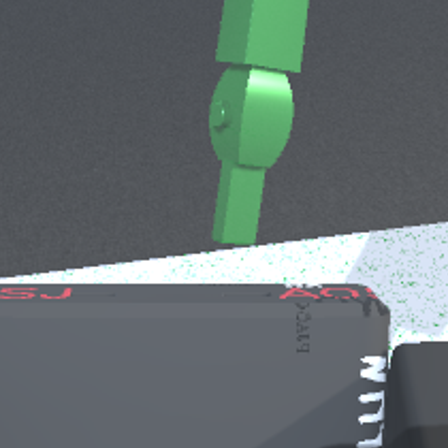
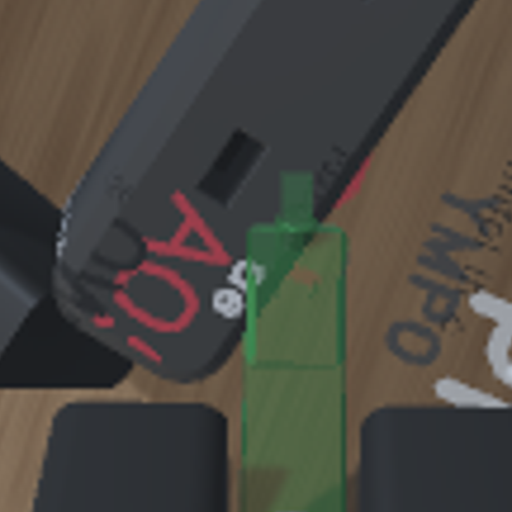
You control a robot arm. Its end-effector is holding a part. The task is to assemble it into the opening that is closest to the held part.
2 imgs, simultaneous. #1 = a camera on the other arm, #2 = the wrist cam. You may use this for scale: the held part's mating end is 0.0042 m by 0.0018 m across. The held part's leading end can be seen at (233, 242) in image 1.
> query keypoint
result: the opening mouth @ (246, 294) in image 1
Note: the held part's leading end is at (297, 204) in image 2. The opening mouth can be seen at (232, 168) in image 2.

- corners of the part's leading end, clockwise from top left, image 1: (211, 239), (243, 241), (254, 244), (221, 243)
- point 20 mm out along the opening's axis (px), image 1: (248, 91)
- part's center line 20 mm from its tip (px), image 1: (260, 46)
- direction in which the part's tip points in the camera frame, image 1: [-0.13, 0.98, 0.15]
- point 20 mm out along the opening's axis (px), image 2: (243, 262)
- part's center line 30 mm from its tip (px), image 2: (293, 440)
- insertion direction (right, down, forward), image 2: [-0.03, -0.28, 0.96]
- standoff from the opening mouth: 4.7 mm
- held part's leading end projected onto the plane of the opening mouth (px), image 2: (293, 183)
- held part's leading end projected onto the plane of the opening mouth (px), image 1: (232, 287)
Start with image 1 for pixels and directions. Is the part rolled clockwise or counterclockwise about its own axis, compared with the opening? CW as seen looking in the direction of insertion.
counterclockwise
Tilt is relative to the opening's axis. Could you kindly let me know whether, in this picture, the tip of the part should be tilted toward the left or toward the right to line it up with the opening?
The tip should be tilted toward the right.
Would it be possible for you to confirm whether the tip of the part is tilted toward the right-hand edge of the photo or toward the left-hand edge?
It is tilted toward the left-hand edge.
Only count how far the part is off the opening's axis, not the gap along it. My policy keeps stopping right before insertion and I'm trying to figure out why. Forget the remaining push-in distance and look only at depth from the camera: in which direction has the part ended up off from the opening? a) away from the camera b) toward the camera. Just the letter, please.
a
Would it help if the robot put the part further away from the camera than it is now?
No
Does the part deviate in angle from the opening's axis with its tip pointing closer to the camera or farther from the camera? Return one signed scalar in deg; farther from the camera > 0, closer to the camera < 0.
-2
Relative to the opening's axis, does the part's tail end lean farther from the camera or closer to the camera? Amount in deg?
farther, 2°
